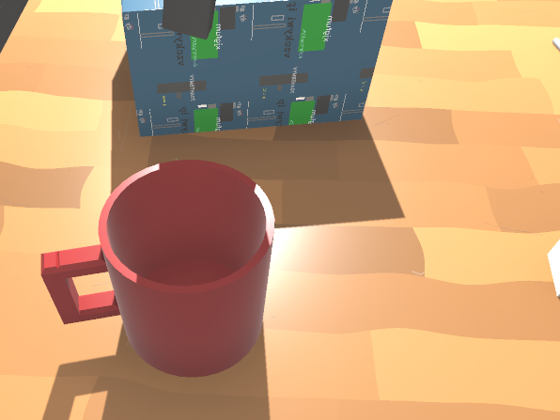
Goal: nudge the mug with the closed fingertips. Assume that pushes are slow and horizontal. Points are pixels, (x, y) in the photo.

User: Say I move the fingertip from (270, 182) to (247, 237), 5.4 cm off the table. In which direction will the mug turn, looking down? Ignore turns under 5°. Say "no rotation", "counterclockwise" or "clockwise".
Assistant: clockwise
